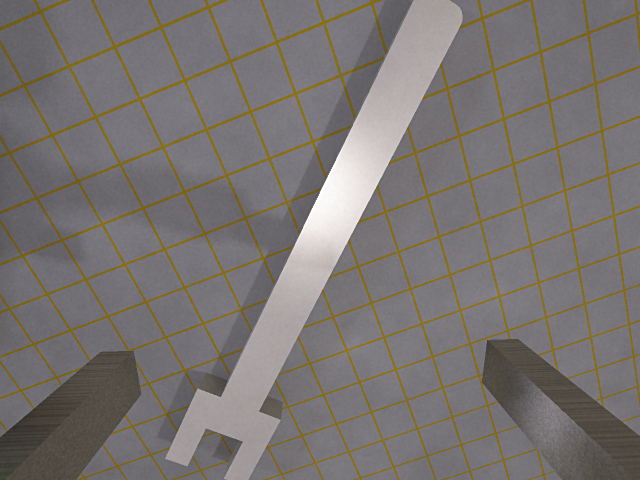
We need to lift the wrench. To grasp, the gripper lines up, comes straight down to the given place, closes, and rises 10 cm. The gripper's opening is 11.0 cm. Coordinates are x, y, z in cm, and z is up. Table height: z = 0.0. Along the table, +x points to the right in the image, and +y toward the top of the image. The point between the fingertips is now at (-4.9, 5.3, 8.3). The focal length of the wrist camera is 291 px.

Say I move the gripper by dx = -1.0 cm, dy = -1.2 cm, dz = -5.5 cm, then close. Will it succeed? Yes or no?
No

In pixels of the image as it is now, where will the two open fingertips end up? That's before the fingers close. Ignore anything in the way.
(184, 320) and (398, 314)
